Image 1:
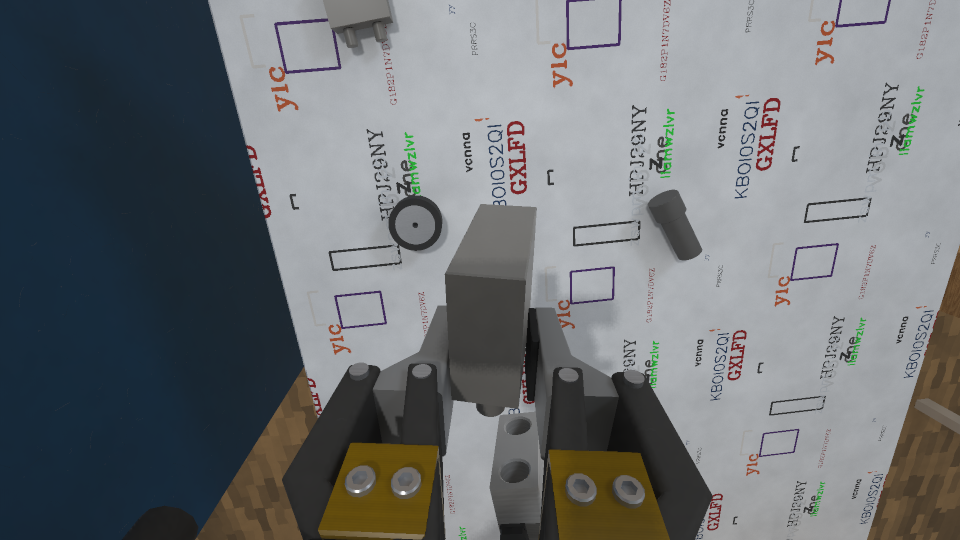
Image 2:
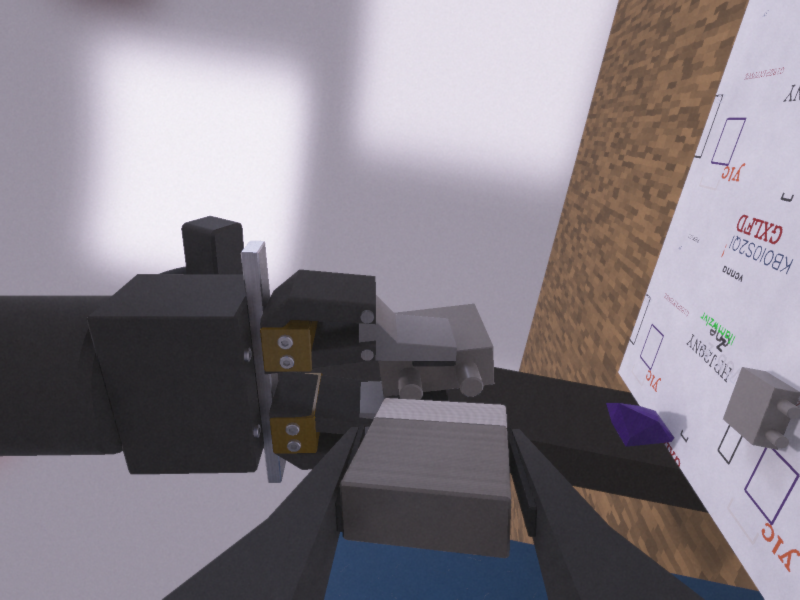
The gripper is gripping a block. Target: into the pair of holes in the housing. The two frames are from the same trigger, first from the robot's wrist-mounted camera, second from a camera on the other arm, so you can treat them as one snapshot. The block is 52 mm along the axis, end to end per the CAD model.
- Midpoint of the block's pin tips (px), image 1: (495, 379)
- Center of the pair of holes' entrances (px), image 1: (516, 446)
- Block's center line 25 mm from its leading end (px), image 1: (496, 317)
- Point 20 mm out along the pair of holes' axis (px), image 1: (505, 396)
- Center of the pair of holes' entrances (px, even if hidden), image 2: (443, 424)
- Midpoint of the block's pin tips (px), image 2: (441, 391)
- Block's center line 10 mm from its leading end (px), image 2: (438, 376)
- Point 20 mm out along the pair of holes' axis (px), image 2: (448, 398)
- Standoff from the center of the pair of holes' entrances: 28.9 mm
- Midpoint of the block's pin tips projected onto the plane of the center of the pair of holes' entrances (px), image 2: (432, 427)
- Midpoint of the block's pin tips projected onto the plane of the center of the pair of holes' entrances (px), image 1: (511, 453)

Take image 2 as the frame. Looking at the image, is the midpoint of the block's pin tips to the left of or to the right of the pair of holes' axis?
Left

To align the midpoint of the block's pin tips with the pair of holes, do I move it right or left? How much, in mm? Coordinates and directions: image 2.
3.1 mm right

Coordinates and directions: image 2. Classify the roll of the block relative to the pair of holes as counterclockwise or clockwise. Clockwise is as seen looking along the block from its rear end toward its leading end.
Clockwise

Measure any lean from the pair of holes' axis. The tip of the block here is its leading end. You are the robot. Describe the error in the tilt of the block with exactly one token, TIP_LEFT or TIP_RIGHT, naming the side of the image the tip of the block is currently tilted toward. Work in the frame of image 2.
TIP_RIGHT

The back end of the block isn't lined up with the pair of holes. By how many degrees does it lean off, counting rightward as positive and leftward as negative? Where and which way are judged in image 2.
-16°

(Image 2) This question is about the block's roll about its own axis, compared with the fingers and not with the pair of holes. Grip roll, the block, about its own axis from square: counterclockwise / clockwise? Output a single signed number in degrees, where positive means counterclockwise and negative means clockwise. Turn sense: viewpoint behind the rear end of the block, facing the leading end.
-7

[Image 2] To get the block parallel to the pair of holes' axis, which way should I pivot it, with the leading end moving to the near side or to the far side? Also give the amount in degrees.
10° to the near side

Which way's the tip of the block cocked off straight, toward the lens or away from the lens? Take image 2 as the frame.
Away

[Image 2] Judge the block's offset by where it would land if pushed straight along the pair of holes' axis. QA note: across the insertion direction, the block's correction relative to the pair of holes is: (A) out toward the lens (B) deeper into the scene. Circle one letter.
A

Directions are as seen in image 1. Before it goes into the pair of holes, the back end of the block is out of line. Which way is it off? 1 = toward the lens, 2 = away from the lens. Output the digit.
1

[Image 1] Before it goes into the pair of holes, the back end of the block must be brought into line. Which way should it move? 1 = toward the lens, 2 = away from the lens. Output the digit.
2
